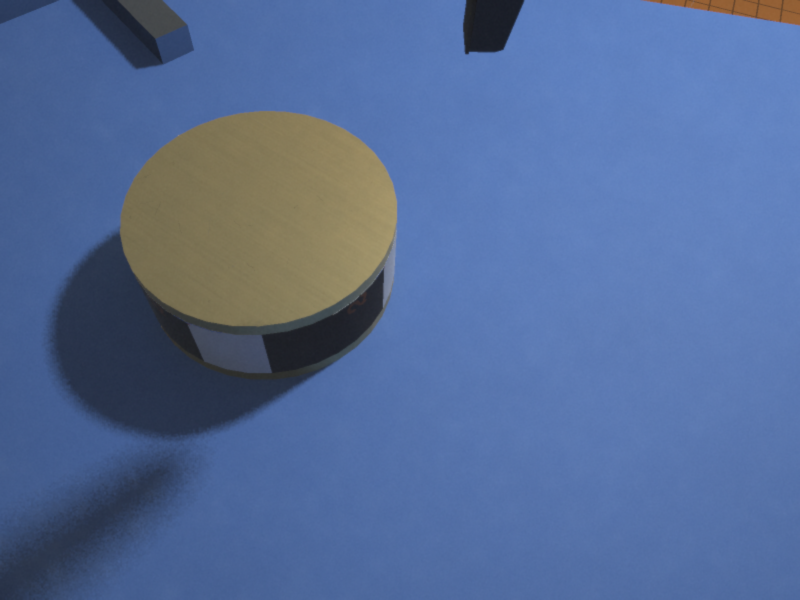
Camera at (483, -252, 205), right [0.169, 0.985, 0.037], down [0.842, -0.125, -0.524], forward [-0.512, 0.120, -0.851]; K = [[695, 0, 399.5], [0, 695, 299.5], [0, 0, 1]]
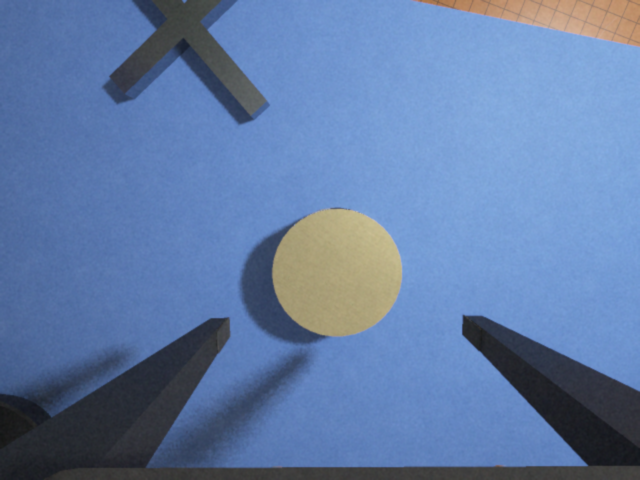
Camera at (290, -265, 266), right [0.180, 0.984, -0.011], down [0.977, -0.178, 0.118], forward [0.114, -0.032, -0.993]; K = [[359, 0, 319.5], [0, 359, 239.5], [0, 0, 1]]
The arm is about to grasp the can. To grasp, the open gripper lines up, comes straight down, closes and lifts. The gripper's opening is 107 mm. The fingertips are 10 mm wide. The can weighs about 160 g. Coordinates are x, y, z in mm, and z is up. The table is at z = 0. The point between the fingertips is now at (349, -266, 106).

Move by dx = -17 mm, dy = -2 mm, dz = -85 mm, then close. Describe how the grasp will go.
It's held firmly, and lifts cleanly.

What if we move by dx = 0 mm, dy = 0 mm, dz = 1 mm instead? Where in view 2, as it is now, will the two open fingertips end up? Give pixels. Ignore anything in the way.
(229, 327) and (462, 325)

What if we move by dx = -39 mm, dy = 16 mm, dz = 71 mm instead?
(187, 268) and (613, 263)

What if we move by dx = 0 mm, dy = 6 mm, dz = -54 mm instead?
(262, 293) and (438, 291)

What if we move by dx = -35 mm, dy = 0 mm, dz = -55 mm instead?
(241, 239) and (419, 237)
